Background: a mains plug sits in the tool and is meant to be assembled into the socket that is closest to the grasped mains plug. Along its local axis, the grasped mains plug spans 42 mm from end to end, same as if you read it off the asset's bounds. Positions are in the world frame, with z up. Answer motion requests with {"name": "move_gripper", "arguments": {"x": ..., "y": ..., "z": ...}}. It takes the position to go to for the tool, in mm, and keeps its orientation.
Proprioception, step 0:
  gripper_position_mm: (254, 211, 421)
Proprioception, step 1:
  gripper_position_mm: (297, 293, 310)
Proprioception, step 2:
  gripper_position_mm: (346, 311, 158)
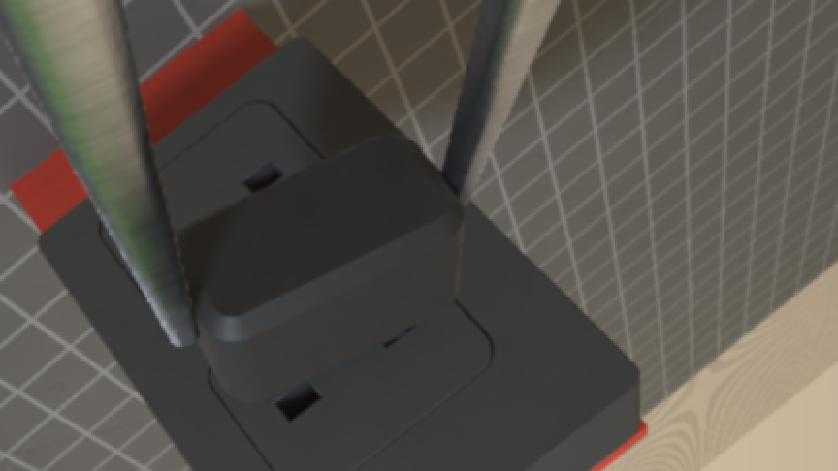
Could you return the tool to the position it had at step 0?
{"name": "move_gripper", "arguments": {"x": 254, "y": 211, "z": 421}}
